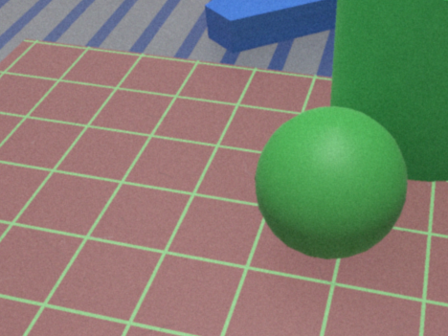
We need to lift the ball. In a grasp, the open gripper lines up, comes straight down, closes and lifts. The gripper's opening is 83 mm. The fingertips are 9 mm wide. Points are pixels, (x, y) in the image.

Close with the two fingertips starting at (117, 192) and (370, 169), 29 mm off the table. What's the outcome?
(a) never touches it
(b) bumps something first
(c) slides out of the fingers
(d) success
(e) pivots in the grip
b
